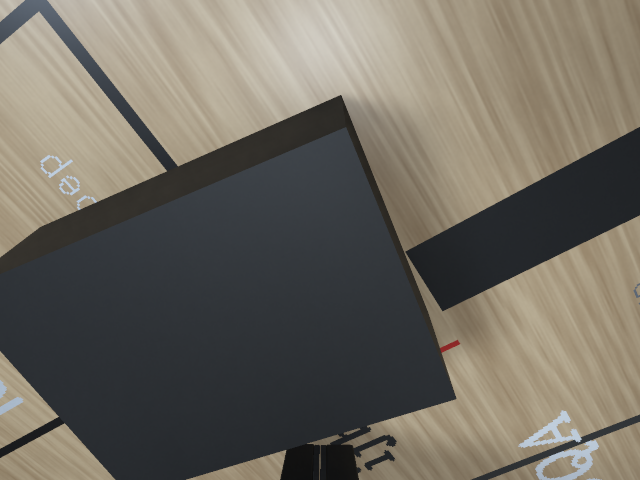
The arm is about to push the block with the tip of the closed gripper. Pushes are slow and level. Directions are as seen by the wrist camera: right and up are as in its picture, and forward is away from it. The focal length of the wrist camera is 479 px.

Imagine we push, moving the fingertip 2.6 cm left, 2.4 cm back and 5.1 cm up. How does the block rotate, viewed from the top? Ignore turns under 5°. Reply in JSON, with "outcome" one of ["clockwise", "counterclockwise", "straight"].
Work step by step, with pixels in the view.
The push goes from [319, 466] to [198, 280].
In the view, it goes mostly up.
The center of mass is at [230, 305]. Projected to the push's height, it's at [234, 292].
The push's line passes left of the center of mass.
Pushing up, left of the center of mass, turns it clockwise.
Answer: {"outcome": "clockwise"}

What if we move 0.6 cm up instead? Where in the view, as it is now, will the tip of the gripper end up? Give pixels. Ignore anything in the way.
[319, 444]

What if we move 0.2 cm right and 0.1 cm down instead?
[326, 470]
